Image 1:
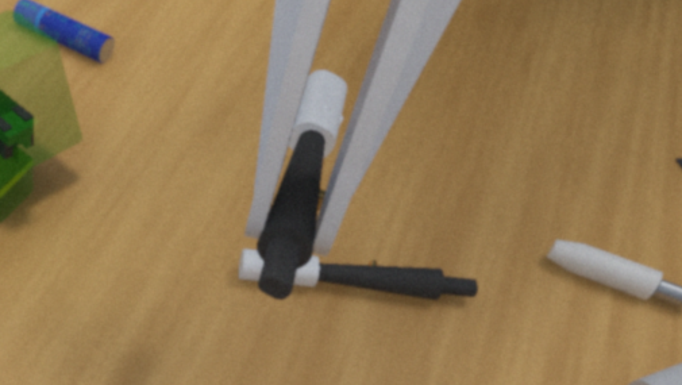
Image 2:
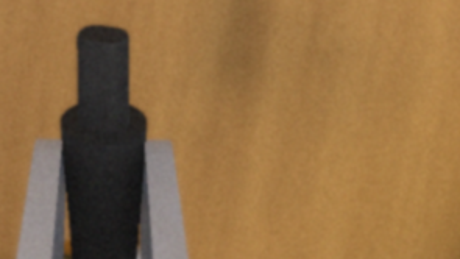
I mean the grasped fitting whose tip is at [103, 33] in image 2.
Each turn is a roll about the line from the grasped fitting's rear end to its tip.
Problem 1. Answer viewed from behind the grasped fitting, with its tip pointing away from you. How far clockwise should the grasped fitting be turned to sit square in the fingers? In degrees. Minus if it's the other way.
18
